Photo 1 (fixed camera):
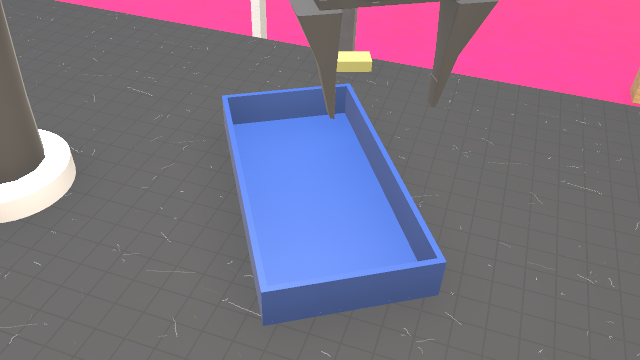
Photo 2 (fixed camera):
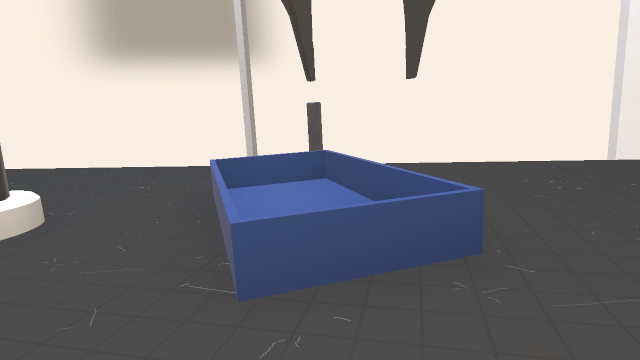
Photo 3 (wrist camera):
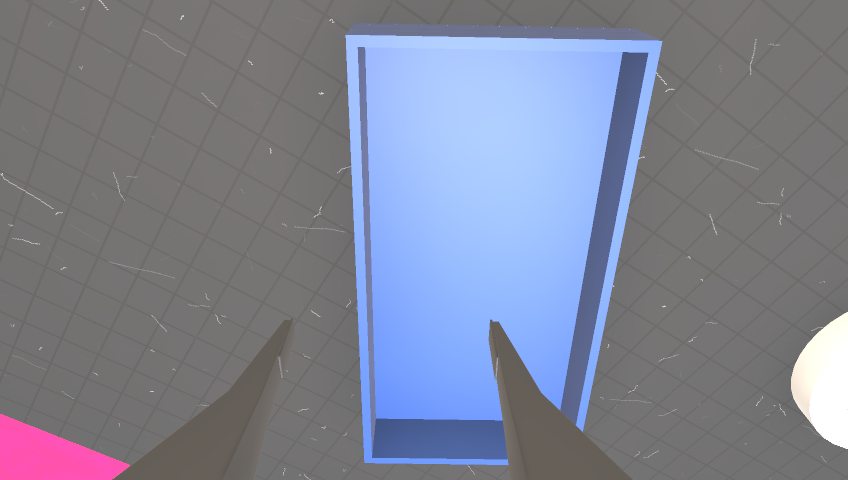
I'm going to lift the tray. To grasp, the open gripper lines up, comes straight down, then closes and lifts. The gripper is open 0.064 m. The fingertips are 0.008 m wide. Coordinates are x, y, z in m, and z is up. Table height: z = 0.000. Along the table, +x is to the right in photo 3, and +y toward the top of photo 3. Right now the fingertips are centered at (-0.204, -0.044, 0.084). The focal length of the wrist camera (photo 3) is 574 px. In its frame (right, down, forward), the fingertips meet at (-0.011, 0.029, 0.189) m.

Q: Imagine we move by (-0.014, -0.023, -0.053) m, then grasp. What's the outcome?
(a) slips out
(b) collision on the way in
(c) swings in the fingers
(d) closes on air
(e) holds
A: d

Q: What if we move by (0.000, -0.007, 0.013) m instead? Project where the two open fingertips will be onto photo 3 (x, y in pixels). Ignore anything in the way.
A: (288, 372) and (492, 373)

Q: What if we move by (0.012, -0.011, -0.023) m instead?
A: (342, 315) and (513, 316)

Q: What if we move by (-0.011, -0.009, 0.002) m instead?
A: (263, 354) and (456, 355)

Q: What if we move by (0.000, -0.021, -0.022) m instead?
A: (312, 337) and (480, 338)

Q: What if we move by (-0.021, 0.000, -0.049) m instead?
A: (265, 254) and (424, 255)

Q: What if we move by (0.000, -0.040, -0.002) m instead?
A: (307, 414) and (482, 415)
